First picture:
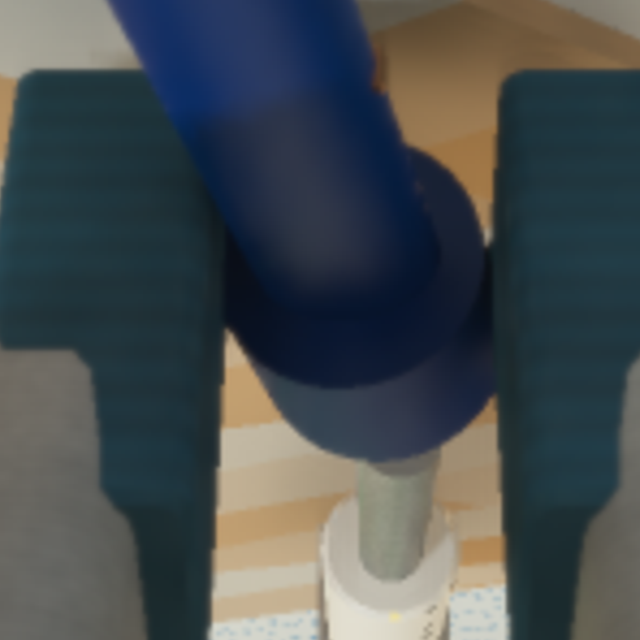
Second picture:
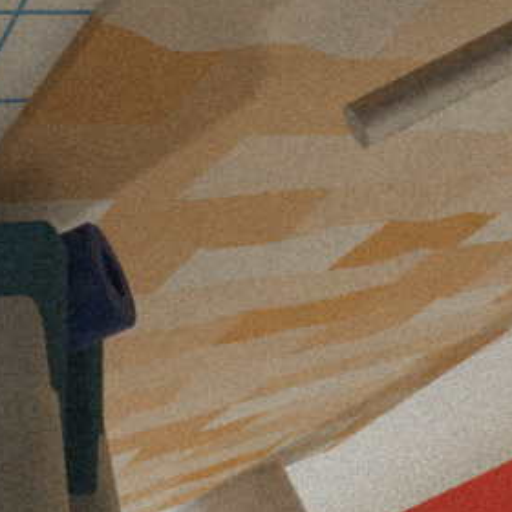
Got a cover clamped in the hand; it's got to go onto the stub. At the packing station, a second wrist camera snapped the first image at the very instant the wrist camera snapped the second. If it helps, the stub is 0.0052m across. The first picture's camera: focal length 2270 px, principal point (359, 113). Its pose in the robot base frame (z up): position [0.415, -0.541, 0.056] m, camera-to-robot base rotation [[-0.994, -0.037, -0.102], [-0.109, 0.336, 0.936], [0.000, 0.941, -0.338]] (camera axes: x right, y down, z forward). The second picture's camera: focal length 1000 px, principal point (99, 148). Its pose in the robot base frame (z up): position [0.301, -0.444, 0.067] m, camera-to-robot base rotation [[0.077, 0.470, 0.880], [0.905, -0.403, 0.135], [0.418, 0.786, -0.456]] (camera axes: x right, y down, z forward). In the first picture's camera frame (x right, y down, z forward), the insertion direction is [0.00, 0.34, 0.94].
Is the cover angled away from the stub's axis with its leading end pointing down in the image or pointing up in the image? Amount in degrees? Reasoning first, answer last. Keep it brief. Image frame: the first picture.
Leading end at (384, 342)
30 mm back along its center line: (255, 50)
If it were straight, that would be at (393, 140)
The difference has a component of 96.0 px up in the image
At about 25.76 px/mm, that's 96.0 / 25.76 = 3.7 mm
Its tail end leans asin(3.7 / 30) = 7° that way, so its leading end points down in the image
So: 7 degrees down
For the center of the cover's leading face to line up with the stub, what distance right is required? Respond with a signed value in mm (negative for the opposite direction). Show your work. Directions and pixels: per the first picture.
Leading end at (384, 342), stub at (400, 435)
Gap along the axis ≈ 30.6 mm
Pushed straight on, it lands at (379, 463)
Its miss has a component of 21.1 px left
Scale that way ≈ 16.32 px/mm
Offset = 21.1 / 16.32 = 1.3 mm
So: 1.3
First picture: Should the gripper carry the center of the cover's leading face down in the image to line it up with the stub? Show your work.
Leading end at (384, 342), stub at (400, 435)
Gap along the axis ≈ 30.6 mm
Pushed straight on, it lands at (379, 463)
Its miss has a component of 28.0 px down in the image
Scale that way ≈ 16.18 px/mm
Offset = 28.0 / 16.18 = 1.7 mm
So: No
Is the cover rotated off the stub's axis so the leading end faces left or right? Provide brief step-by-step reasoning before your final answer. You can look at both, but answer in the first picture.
Leading end at (384, 342)
30 mm back along its center line: (255, 50)
If it were straight, that would be at (393, 140)
The difference has a component of 138.4 px left
At about 27.45 px/mm, that's 138.4 / 27.45 = 5.0 mm
Its tail end leans asin(5.0 / 30) = 10° that way, so its leading end points right
So: Right
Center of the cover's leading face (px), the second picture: (112, 273)
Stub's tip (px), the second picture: (355, 127)
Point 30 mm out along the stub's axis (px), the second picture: (108, 253)
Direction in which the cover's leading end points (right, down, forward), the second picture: [0.89, -0.41, -0.17]
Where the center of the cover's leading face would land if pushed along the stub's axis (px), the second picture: (363, 144)
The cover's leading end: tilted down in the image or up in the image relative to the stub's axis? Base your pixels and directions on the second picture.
Down
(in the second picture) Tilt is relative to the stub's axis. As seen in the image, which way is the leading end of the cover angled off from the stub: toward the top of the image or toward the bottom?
bottom
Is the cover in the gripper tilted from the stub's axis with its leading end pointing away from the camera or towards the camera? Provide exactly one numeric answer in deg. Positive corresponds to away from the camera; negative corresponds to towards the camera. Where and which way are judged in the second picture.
-12
